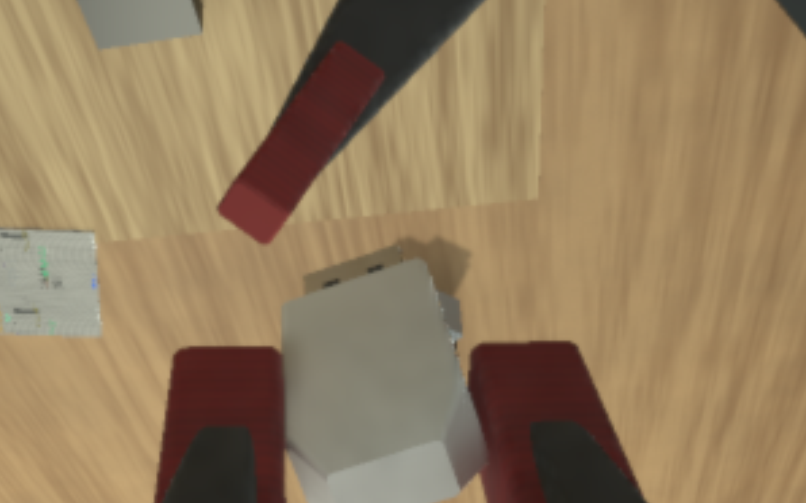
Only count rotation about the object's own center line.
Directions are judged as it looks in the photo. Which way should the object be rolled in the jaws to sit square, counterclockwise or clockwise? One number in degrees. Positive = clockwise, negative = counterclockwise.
19
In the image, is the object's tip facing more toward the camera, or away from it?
away
